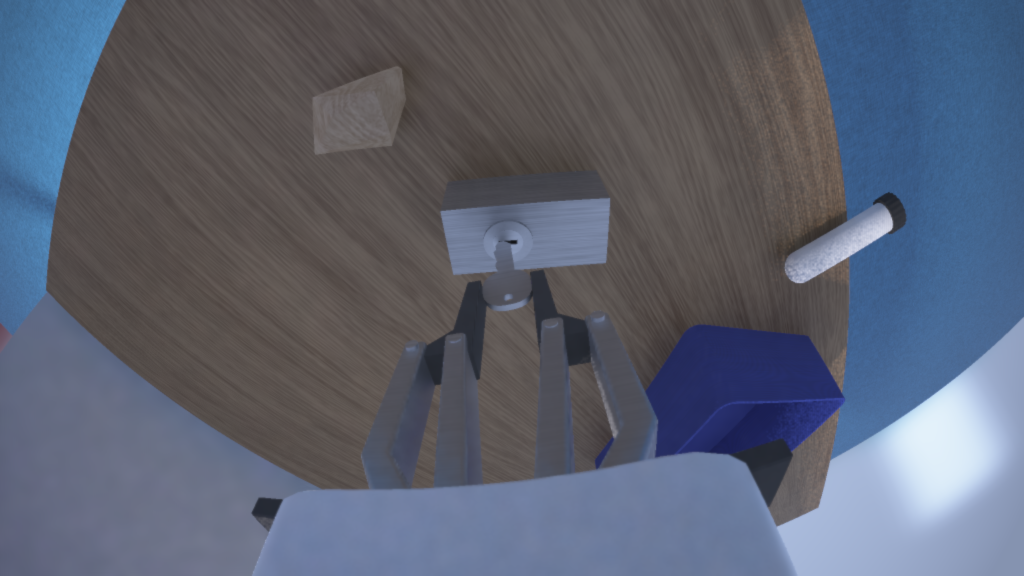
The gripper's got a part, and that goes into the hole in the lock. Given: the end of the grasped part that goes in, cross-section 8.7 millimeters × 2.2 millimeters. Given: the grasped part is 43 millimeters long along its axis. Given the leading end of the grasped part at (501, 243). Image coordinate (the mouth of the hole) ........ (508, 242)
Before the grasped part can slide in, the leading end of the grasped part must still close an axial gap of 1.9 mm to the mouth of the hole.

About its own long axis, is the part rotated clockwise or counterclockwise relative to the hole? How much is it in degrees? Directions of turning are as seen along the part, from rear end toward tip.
Counterclockwise, 6 degrees
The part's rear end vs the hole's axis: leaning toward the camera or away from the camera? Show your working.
If it were straight, the part would be seen about 34° from end-on
It's seen about 37° from end-on
Its rear end leans 37 - 34 = 3° away from the camera, so its tip points toward the camera
Answer: Away
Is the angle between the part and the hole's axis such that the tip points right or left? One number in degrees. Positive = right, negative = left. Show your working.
Tip at (501, 243)
30 mm back along its center line: (507, 285)
If it were straight, that would be at (501, 282)
The difference has a component of 5.2 px right
At about 2.35 px/mm, that's 5.2 / 2.35 = 2.2 mm
Its rear end leans asin(2.2 / 30) = 4° that way, so its tip points left
Answer: -4
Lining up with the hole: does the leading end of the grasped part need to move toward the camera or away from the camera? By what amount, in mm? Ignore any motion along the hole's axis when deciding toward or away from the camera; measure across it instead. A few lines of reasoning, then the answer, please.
Tip at (501, 243), hole at (508, 242)
Gap along the axis ≈ 1.9 mm
Pushed straight in, it lands at (501, 241)
Its miss has a component of 1.6 px toward the camera
Scale that way ≈ 1.71 px/mm
Offset = 1.6 / 1.71 = 0.9 mm
Answer: Away, 0.9 mm
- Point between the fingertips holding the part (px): (507, 289)
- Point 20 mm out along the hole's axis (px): (509, 267)
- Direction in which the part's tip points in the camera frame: [-0.09, -0.67, 0.73]
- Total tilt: 5 degrees
